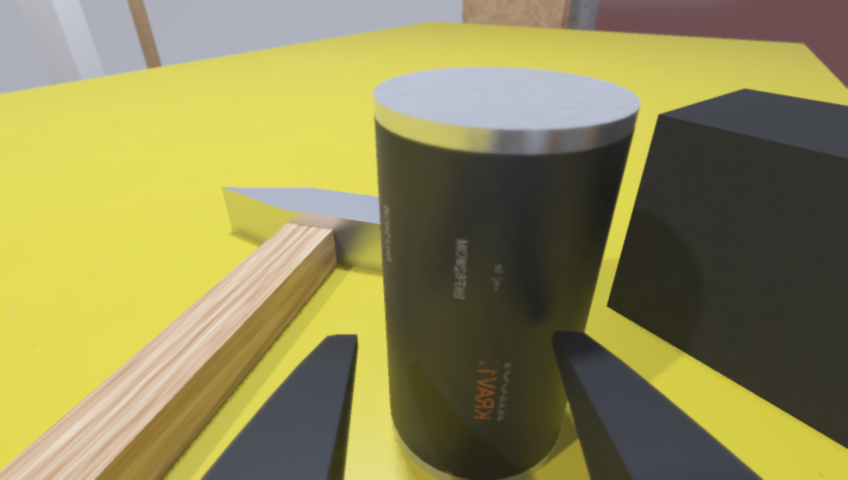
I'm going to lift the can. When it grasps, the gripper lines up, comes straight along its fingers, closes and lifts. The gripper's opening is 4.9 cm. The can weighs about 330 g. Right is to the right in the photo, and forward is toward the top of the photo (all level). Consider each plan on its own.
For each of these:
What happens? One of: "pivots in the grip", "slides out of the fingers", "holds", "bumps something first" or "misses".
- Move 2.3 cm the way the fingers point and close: bumps something first
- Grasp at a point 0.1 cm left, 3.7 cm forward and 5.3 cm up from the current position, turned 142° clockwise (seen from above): bumps something first
